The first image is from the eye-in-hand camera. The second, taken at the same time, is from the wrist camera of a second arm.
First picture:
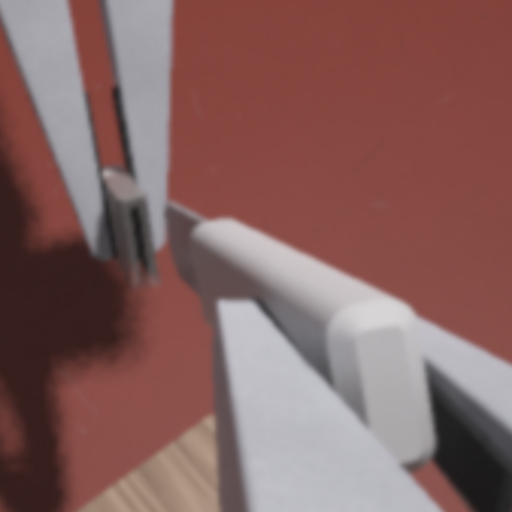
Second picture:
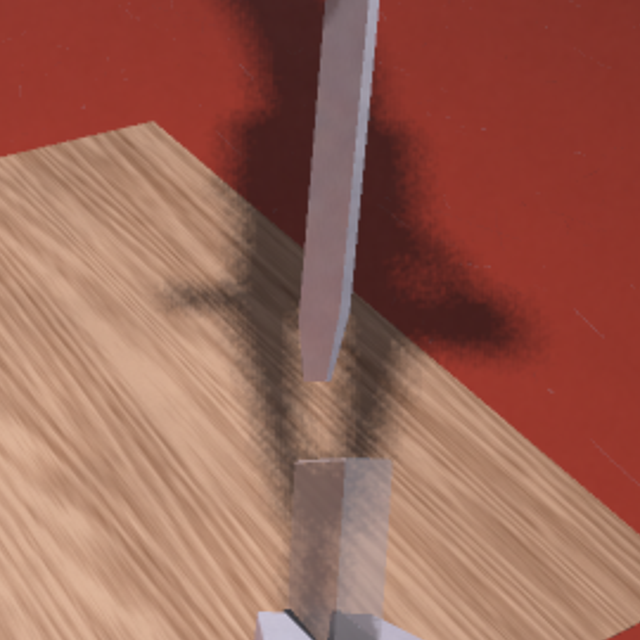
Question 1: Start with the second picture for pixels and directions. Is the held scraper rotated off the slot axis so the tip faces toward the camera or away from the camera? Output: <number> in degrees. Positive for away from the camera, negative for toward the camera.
5
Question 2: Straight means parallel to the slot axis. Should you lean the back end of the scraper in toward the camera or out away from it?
away
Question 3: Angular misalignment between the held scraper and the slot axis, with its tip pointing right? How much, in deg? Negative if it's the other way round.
-2
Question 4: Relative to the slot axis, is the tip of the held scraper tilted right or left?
Left
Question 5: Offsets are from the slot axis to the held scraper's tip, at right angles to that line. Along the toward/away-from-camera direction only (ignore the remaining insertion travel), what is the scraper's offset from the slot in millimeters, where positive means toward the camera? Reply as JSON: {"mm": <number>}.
{"mm": 4.6}
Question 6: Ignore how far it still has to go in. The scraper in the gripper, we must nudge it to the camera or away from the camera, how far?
Away from the camera, 4.6 mm.
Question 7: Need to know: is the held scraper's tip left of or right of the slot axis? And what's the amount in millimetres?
3.4 mm left
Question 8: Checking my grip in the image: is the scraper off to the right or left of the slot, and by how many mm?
Left, 3.4 mm
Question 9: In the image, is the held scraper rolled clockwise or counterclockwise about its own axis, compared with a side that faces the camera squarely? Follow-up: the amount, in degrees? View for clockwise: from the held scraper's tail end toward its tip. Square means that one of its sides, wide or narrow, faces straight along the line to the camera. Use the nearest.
19° counterclockwise
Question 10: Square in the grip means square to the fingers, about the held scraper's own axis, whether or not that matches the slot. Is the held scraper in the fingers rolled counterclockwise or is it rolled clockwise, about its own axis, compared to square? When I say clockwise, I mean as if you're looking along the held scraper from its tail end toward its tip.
Counterclockwise
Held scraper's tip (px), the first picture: (168, 234)
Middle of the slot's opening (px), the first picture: (140, 243)
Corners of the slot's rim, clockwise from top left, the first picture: (129, 208), (139, 206), (150, 278), (141, 280)
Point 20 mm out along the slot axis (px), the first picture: (156, 267)
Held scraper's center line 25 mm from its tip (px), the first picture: (191, 251)
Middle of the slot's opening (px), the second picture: (339, 459)
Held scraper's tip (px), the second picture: (316, 381)
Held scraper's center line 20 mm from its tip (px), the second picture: (331, 215)
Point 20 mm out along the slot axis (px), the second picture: (349, 304)
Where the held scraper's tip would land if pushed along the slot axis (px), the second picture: (312, 458)
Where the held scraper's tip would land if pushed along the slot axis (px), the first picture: (160, 224)
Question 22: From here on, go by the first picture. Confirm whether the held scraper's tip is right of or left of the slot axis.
Right
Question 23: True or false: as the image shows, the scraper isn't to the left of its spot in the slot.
True
